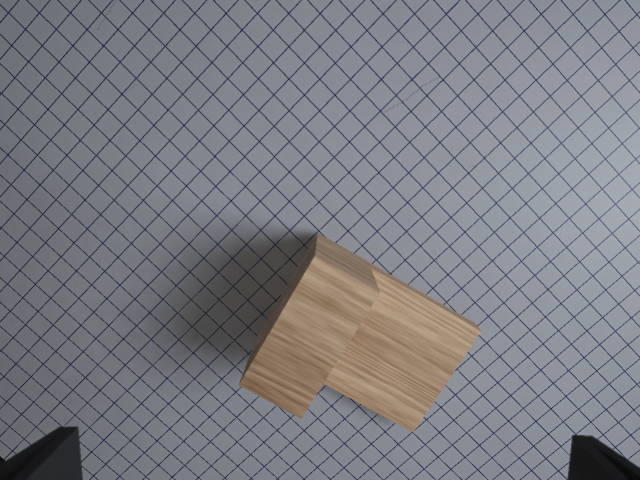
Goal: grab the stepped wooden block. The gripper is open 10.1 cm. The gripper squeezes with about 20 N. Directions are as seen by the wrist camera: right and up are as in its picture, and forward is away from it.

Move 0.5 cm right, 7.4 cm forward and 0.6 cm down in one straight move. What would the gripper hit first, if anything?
Nothing

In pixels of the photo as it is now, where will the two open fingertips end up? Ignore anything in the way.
(196, 386) and (478, 391)

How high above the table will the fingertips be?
5.0 cm
